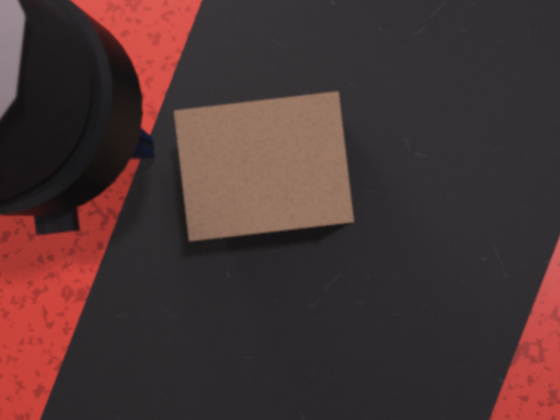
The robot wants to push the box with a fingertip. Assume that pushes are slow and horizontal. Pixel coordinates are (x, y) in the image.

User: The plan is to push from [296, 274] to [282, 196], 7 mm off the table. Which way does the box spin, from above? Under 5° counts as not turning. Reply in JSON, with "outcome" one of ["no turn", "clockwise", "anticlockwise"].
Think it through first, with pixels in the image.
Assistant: In the image, it goes mostly up.
The center of mass is at [273, 172]. Projected to the push's height, it's at [280, 176].
The push's line passes through the center of mass.
Pushing up, through the center of mass, slides it with almost no turn.
Answer: {"outcome": "no turn"}
